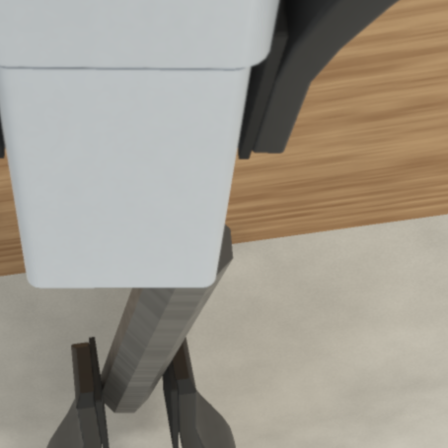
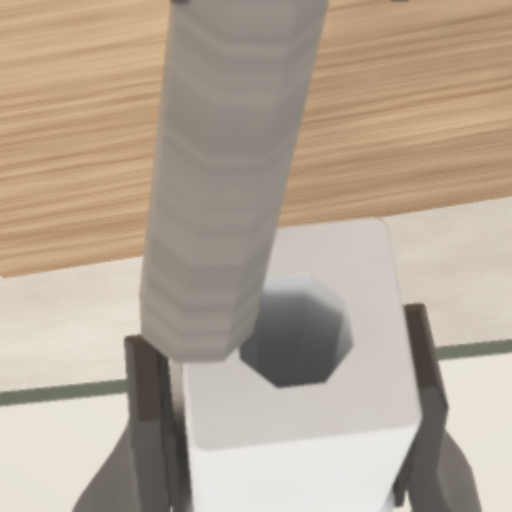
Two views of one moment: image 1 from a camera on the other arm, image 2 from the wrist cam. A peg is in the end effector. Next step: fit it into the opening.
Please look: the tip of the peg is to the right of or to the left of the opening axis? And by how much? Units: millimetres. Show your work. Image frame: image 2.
Leading end at [195, 313], opening at [294, 330]
Gap along the axis ≈ 8.0 mm
Pushed straight in, it lands at [196, 337]
Its miss has a component of 96.6 px to the left
Scale that way ≈ 9.06 px/mm
Offset = 96.6 / 9.06 = 10.7 mm
Final answer: 10.7 mm left
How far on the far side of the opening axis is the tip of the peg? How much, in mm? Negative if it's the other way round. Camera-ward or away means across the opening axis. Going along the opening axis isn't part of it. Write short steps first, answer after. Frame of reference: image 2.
Image 2: leading end at [195, 313], opening at [294, 330]
Image 1: leading end at [193, 242], opening at [121, 212]
Let g be the gap along the axis, d the offset away from image 2's camera, and s the offset to the right in image 2
s ≈ -10.7 mm
In image 2 it looks 0.3 mm out along the axis: 0.32 g + 0.94 d + 0.1 s = 0.3
In image 1 it looks 4.5 mm out along the axis: 0.59 g - 0.8 d + 0.13 s = 4.5
Solving: g = 8.2 mm, d = -1.3 mm
Final answer: -1.3
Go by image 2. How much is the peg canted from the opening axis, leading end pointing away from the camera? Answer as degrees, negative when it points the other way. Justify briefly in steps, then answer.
If it were straight, the peg would be seen about 19° from end-on
It's seen about 31° from end-on
Its rear end leans 31 - 19 = 12° further from the camera, so its leading end points nearer to the camera
Final answer: -12
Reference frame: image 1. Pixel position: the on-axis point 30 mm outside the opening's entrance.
[121, 317]
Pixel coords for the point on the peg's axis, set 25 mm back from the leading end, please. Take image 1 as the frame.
[166, 299]
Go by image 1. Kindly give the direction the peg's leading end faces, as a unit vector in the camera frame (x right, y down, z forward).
[0.15, -0.46, -0.87]
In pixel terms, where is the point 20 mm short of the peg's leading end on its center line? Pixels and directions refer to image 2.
[214, 204]
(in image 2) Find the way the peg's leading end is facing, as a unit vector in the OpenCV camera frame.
[-0.15, 0.65, 0.75]
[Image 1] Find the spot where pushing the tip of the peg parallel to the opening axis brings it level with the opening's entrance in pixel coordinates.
[197, 210]
